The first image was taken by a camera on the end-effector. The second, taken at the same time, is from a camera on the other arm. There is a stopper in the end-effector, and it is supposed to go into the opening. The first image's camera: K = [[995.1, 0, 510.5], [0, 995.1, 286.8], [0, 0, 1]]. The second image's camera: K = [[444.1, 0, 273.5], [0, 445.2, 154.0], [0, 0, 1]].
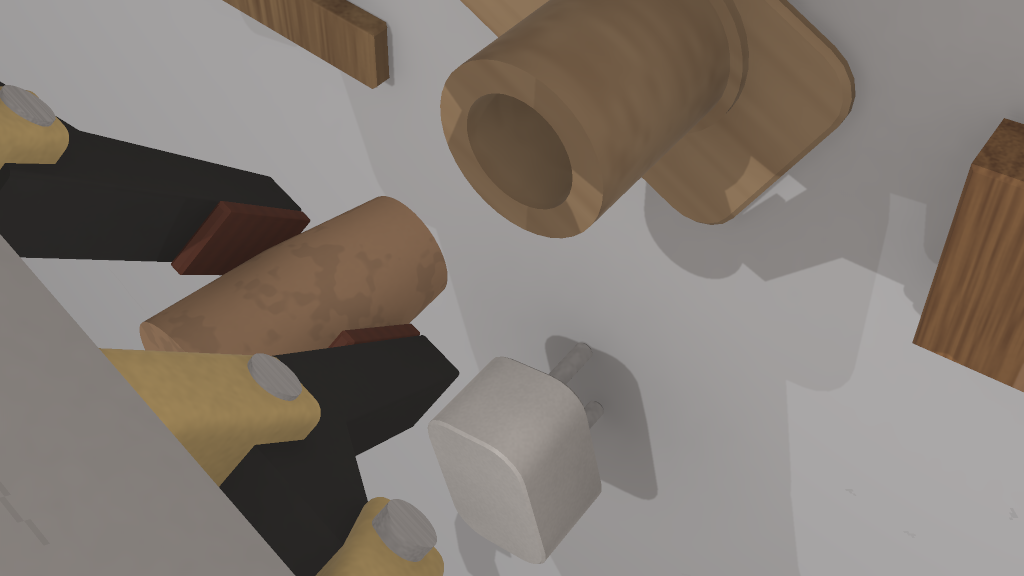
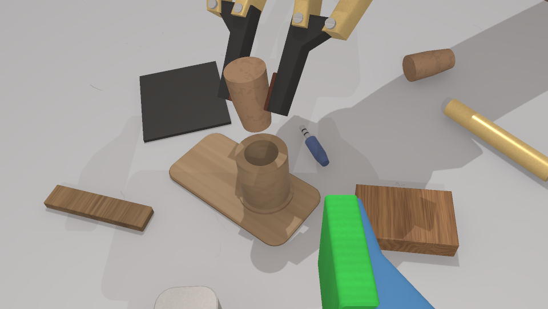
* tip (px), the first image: (407, 246)
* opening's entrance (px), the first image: (518, 153)
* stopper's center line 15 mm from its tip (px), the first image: (312, 311)
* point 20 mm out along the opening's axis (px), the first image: (420, 235)
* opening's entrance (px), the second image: (261, 152)
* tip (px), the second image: (257, 122)
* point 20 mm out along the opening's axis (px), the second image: (257, 125)
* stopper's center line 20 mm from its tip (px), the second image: (249, 90)
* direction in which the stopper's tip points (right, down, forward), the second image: [0.15, 0.68, 0.72]
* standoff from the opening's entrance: 2.23 cm
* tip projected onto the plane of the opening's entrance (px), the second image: (261, 152)
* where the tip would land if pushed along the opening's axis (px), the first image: (517, 153)
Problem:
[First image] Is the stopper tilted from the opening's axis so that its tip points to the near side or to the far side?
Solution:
near side
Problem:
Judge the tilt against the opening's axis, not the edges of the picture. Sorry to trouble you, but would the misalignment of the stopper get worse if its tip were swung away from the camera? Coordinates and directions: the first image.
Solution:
No
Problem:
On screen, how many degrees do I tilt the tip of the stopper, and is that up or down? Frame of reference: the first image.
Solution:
5°, up
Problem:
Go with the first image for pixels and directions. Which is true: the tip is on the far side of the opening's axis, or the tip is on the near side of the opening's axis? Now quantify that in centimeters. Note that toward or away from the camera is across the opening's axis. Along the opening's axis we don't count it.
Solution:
0.01 cm to the far side
